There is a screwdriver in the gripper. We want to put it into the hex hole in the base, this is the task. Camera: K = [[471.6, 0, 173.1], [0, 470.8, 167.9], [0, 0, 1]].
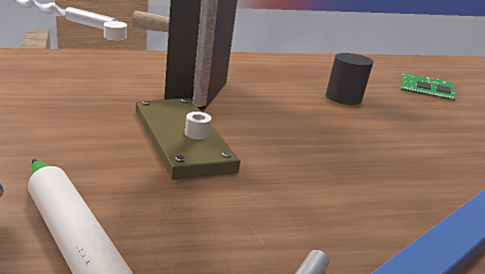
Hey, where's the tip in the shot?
(199, 104)
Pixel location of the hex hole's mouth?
(198, 117)
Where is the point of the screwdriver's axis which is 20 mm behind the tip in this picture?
(202, 67)
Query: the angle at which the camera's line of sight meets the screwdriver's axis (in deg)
67°
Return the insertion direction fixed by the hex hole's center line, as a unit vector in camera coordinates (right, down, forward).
[-0.07, 0.85, 0.52]
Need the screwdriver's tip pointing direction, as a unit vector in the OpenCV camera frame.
[-0.06, 0.85, 0.52]
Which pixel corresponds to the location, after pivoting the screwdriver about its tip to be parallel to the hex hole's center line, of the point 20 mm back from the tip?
(203, 67)
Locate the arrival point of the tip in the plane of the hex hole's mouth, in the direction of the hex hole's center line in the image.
(197, 119)
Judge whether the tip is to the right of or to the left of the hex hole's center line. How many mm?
left, 0.5 mm
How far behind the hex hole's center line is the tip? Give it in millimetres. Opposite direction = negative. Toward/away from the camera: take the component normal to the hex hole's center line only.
-3.3
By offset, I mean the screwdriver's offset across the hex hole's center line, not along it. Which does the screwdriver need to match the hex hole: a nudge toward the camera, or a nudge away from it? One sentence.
It needs a nudge away from the camera.
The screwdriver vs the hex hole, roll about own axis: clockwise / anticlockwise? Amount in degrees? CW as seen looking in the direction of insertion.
Hard to tell from this view: probably between 11° clockwise and 22° anticlockwise. I'd look again from closer, or from another side.
